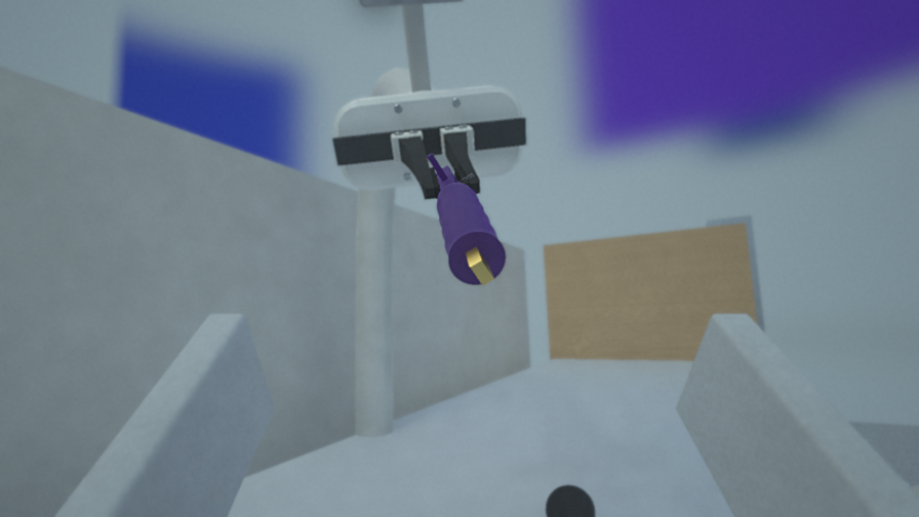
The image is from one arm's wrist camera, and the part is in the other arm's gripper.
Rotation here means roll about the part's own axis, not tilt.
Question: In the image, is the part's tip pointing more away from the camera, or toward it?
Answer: Toward
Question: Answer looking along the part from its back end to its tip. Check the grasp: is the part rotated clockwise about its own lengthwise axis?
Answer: Yes
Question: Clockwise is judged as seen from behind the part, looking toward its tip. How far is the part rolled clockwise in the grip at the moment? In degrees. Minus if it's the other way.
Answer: 27
